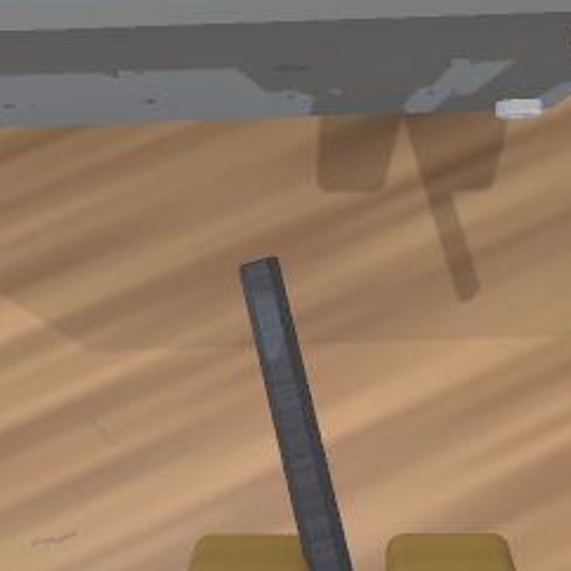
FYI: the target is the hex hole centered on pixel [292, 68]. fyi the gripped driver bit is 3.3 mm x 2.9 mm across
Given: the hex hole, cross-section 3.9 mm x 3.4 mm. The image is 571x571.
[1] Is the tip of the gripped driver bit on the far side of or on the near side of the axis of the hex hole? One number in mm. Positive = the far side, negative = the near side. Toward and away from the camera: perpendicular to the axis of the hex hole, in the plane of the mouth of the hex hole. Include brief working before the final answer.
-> Tip at (257,260), hex hole at (292,68)
Gap along the axis ≈ 17.1 mm
Pushed straight in, it lands at (256,54)
Its miss has a component of 14.5 px to the near side
Scale that way ≈ 2.36 px/mm
Offset = 14.5 / 2.36 = 6.1 mm
So: -6.1
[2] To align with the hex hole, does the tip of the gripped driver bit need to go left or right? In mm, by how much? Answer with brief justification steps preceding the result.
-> Tip at (257,260), hex hole at (292,68)
Gap along the axis ≈ 17.1 mm
Pushed straight in, it lands at (256,54)
Its miss has a component of 35.9 px left
Scale that way ≈ 11.03 px/mm
Offset = 35.9 / 11.03 = 3.3 mm
So: Right, 3.3 mm
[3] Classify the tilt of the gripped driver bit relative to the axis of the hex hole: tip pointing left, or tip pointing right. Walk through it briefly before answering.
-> Tip at (257,260)
20 mm back along its center line: (321,532)
If it were straight, that would be at (258,542)
The difference has a component of 62.4 px right
At about 13.51 px/mm, that's 62.4 / 13.51 = 4.6 mm
Its tail end leans asin(4.6 / 20) = 13° that way, so its tip points left
So: Left
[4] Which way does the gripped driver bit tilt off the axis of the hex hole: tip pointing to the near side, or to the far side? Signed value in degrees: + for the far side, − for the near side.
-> 2
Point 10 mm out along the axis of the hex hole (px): (294,176)
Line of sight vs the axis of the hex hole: 78°
